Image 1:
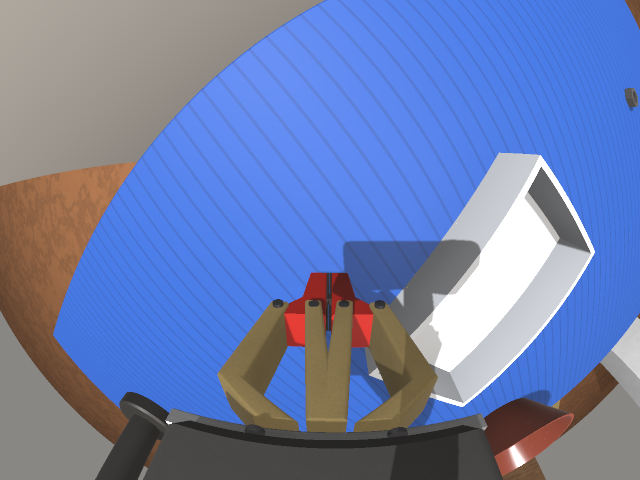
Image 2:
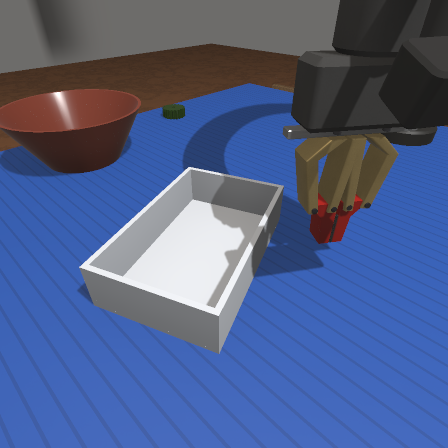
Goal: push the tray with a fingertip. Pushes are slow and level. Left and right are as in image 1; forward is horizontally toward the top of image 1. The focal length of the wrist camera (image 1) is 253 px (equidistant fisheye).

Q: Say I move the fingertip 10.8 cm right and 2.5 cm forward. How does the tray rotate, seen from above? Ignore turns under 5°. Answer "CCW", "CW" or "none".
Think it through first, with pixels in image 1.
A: The push goes from (329, 287) to (503, 247).
In image 1, it goes mostly right.
The center of mass is at (487, 293).
The push's line passes above the center of mass.
Pushing right, above the center of mass, turns it clockwise.
Answer: CW
